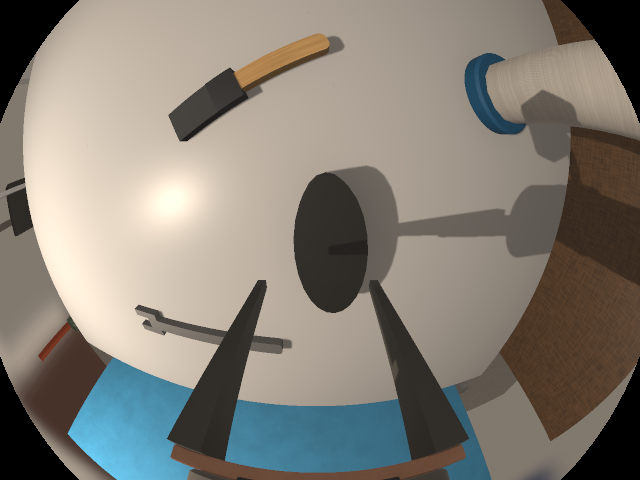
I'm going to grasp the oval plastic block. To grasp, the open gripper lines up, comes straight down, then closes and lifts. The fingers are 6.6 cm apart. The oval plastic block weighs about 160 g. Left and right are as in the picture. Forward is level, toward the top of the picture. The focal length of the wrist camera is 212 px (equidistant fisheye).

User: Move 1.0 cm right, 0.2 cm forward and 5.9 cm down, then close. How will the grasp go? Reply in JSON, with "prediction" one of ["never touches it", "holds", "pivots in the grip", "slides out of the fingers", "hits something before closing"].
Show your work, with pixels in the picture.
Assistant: Open fingertips: [291, 243] and [366, 243]
Their height above the table: 1.1 cm
Way in: clear.
The fingers overlap it by 2.0 cm from their tips.
Width at the pads: 5.8 cm
Once gripped, the pads press on it head-on.
Weight: about 160 g
Center of mass: [330, 247], 0.1 cm horizontally from the middle of where it's gripped
The pads can hold that.
Answer: {"prediction": "holds"}

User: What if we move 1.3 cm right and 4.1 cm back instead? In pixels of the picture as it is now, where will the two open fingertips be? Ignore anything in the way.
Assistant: [291, 328] and [378, 326]

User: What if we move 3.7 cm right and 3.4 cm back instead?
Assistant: [323, 322] and [409, 317]
